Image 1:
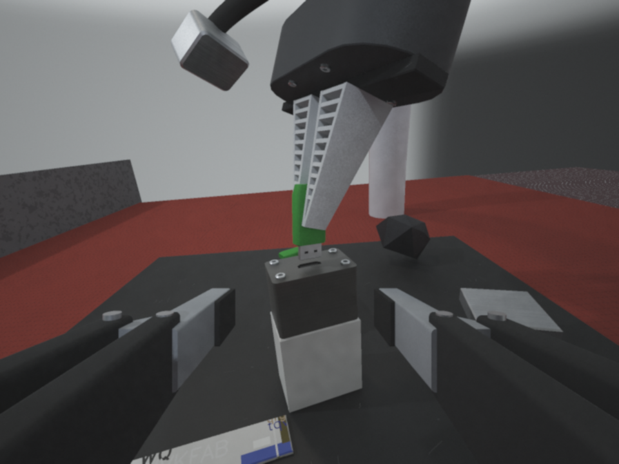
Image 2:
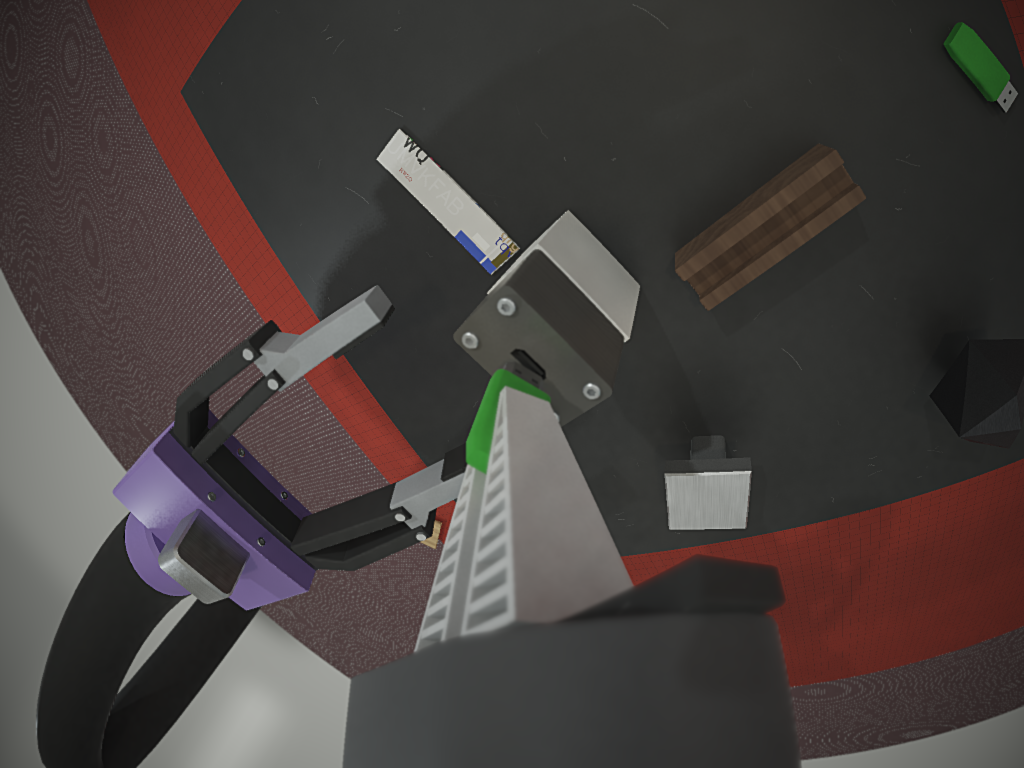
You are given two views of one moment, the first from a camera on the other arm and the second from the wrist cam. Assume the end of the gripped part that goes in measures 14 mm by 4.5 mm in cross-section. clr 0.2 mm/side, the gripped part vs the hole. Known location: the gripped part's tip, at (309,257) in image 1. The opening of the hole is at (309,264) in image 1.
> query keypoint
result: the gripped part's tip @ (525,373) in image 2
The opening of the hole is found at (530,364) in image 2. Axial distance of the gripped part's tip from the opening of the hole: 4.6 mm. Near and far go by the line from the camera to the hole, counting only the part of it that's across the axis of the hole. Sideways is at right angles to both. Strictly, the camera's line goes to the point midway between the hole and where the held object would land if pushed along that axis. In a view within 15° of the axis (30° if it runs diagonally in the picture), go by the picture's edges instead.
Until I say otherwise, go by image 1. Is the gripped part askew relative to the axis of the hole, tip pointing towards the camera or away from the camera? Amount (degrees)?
6° towards
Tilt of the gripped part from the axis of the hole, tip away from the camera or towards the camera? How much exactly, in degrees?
6° towards
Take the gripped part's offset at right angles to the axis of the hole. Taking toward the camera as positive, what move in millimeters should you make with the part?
-0.6 mm
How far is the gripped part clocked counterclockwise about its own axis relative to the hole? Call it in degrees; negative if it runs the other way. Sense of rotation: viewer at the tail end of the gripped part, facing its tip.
11
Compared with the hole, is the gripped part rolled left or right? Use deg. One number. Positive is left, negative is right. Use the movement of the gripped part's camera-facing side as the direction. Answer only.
-11
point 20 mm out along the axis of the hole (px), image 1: (306,232)
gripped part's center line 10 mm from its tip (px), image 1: (309,241)
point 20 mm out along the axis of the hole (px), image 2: (511,399)
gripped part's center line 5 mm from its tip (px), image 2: (522,382)
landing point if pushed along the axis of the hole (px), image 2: (529,365)
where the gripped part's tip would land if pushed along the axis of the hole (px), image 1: (309,264)
